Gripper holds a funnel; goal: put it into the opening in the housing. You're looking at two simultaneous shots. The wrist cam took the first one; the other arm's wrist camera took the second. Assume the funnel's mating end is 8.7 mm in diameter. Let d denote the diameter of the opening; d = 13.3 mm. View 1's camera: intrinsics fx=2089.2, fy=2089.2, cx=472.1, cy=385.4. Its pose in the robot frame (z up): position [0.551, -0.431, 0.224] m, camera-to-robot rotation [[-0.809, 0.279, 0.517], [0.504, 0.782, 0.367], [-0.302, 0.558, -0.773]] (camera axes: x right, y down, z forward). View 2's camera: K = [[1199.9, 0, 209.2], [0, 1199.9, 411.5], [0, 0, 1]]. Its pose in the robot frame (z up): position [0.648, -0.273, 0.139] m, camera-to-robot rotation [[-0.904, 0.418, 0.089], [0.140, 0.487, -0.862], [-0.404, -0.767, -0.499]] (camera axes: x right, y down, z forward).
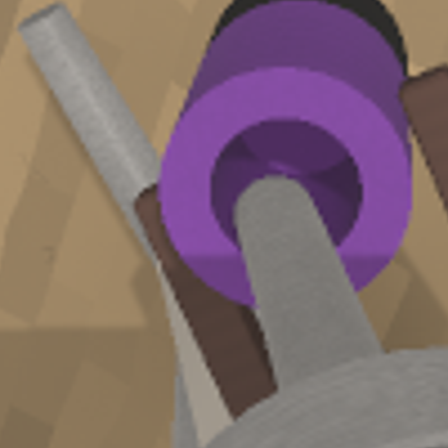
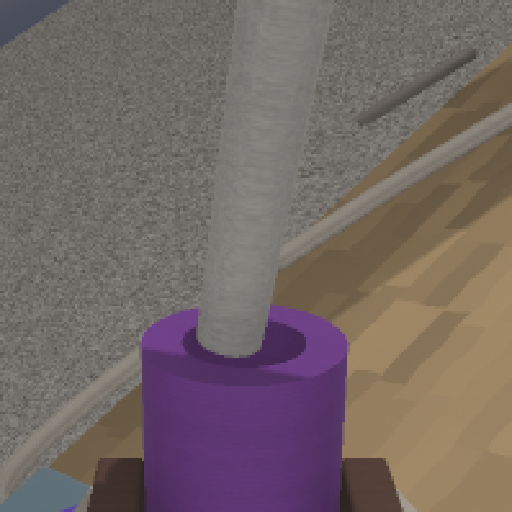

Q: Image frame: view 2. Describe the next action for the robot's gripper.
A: Tilt the funnel's rear end 7.6° left and 9.2° to the far side, pivoting on its tip. Then slide it straight in.
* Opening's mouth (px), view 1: [286, 192]
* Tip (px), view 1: [274, 213]
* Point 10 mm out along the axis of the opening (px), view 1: [280, 225]
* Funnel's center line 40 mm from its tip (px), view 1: [350, 423]
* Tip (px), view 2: [229, 338]
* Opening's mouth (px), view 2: [244, 341]
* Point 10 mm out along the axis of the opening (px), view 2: [245, 251]
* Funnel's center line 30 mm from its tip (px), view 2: [275, 59]
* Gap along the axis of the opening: 0.9 mm
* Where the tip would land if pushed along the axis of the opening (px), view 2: [229, 346]
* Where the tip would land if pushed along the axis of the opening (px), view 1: [274, 211]
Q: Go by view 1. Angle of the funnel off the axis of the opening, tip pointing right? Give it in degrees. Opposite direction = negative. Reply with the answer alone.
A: -11.4
